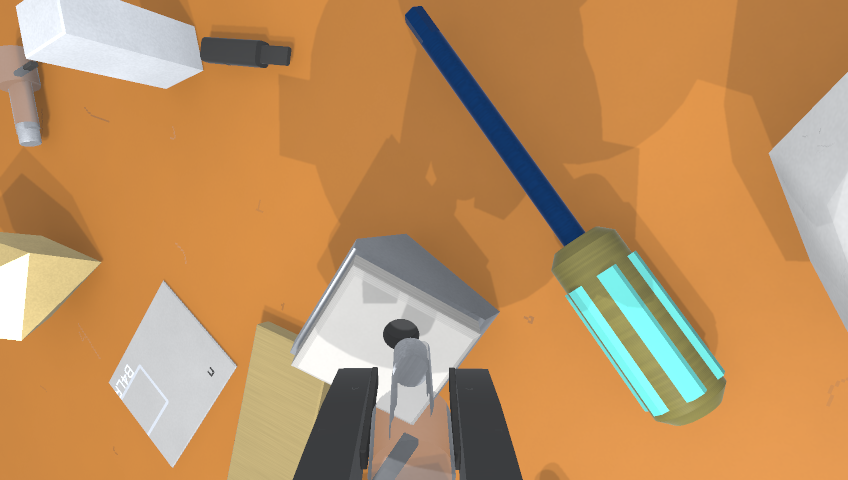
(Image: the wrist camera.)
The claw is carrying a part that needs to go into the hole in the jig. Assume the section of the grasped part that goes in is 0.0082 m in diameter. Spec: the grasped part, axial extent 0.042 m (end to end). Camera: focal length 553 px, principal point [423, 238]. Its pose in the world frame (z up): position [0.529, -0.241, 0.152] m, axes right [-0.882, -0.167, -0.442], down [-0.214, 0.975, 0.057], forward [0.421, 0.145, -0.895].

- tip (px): [410, 351]
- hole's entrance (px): [401, 334]
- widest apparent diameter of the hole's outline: 36 px
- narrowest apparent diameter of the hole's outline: 31 px
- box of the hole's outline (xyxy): [383, 319, 419, 350]
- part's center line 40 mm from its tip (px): [411, 469]
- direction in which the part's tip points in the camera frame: [-0.03, -0.32, 0.95]
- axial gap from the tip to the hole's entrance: 8 mm
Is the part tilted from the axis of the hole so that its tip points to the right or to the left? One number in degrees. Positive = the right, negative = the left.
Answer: -1.3
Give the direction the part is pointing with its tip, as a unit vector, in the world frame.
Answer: [0.49, -0.17, -0.85]
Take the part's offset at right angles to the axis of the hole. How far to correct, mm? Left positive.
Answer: 3 mm
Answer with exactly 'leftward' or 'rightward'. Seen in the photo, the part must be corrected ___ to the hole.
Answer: leftward
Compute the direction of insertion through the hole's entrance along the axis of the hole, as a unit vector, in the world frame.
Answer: [0.47, -0.22, -0.85]
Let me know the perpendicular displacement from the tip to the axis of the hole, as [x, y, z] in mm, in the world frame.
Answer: [2.2, 0.2, 1.2]
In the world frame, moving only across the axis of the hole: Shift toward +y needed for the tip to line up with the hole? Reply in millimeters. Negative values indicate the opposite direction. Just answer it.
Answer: 0
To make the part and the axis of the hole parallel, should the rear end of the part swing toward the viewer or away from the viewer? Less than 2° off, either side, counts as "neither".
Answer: away
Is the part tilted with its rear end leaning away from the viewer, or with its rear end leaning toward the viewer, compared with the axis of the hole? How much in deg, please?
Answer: toward, 3.0°
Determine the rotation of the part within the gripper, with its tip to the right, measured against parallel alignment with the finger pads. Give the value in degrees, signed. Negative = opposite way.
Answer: -2.0
